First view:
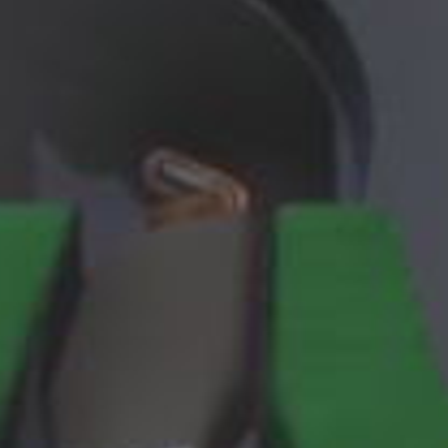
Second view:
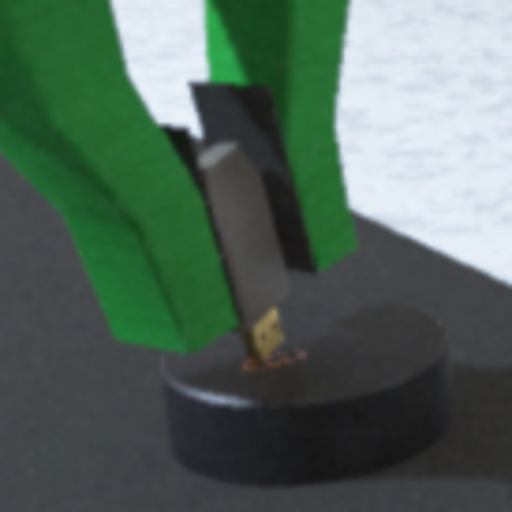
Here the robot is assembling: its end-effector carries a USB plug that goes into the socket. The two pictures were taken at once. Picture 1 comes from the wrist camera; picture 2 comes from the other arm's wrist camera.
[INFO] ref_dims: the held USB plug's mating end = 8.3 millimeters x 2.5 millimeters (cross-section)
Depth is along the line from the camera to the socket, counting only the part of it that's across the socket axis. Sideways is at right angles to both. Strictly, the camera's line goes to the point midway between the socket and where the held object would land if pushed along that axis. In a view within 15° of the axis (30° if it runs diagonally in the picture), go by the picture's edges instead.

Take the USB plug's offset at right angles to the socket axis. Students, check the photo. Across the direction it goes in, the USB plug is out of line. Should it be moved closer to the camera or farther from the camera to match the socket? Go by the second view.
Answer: Closer

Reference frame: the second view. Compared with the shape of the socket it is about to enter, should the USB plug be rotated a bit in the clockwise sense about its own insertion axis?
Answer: Yes

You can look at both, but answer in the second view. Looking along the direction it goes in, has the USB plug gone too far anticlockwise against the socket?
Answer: Yes

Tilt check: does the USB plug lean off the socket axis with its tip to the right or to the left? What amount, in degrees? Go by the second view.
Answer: Right, 9°

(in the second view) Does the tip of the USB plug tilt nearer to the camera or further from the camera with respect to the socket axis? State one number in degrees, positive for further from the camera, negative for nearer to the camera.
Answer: +4

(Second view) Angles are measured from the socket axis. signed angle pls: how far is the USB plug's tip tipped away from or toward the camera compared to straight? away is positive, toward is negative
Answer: +4°

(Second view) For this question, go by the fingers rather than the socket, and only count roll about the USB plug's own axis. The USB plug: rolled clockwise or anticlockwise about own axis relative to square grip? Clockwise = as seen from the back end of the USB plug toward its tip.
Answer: Anticlockwise
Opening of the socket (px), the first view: [194, 184]
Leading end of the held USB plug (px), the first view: [187, 208]
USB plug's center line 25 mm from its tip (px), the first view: [152, 407]
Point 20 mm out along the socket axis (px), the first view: [123, 311]
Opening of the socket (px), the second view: [274, 359]
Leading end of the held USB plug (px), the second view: [266, 351]
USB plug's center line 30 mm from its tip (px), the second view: [215, 170]
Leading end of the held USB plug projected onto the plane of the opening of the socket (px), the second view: [267, 356]
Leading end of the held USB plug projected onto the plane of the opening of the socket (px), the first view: [190, 204]
